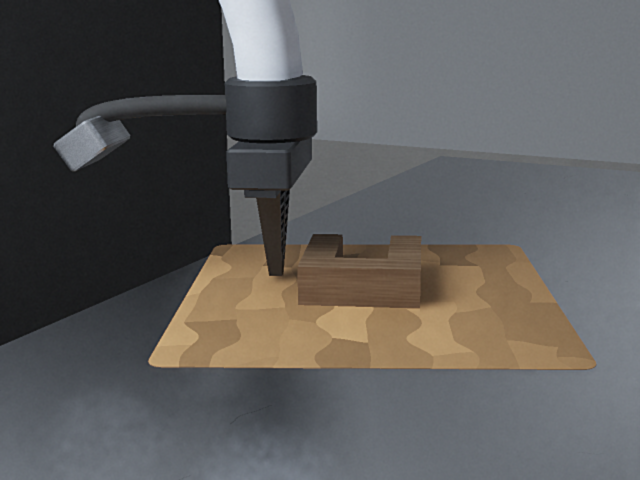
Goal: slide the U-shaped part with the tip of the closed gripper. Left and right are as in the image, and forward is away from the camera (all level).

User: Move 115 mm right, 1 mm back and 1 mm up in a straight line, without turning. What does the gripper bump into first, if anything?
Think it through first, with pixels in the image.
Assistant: Path of the gripper's tip: (276, 274) to (428, 271)
Height above the table: 4 mm to 5 mm
After 19 mm, a finger hits the U-shaped part at (308, 244).
Answer: The U-shaped part
